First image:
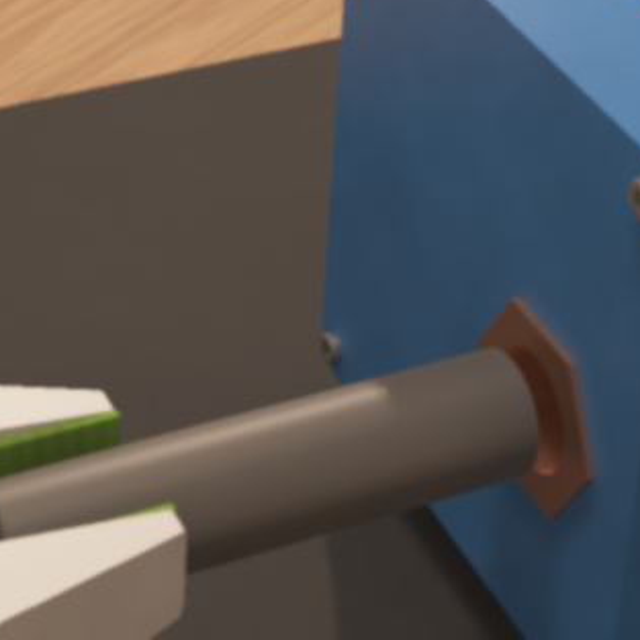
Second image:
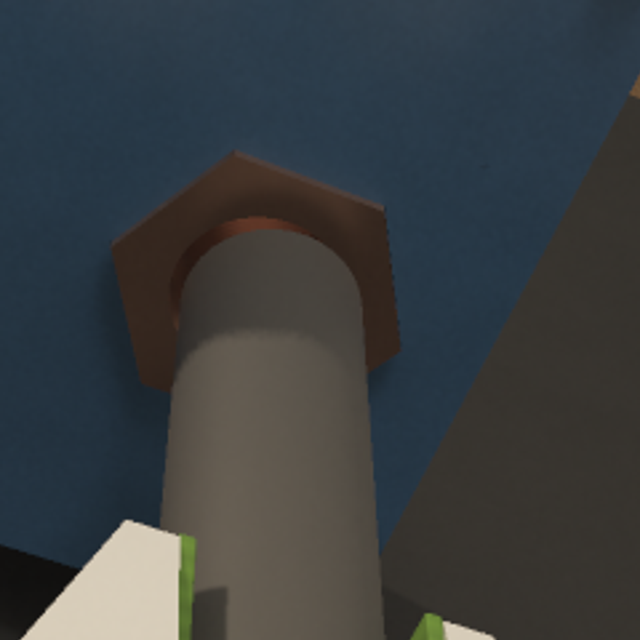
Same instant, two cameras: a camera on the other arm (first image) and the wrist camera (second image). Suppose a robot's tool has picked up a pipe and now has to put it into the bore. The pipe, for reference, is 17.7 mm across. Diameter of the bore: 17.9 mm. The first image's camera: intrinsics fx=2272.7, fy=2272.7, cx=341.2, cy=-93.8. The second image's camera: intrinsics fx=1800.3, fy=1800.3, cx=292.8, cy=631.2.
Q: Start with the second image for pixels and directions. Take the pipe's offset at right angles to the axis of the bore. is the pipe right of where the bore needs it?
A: yes
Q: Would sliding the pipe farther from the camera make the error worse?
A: No
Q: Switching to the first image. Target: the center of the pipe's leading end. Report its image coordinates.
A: [506, 411]
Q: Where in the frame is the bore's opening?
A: [530, 409]
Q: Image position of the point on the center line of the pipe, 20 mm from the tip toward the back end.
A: [375, 448]
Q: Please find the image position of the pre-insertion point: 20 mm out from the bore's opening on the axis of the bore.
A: [401, 445]
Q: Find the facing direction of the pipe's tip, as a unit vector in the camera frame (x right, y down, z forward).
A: [0.90, -0.15, 0.41]
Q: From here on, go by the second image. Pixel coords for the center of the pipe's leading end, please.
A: [270, 312]
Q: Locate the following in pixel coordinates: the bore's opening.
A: [258, 300]
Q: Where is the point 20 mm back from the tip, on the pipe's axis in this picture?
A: [269, 424]
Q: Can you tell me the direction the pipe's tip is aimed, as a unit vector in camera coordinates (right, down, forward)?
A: [0.00, -0.63, 0.78]
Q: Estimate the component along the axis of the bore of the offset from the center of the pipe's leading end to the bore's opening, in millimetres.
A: 4
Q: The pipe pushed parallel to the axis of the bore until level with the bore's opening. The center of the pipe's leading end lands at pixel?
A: [271, 290]
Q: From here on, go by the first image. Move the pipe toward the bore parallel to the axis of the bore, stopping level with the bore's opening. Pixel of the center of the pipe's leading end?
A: [533, 404]
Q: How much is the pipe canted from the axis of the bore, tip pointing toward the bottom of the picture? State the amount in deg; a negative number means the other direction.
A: 0
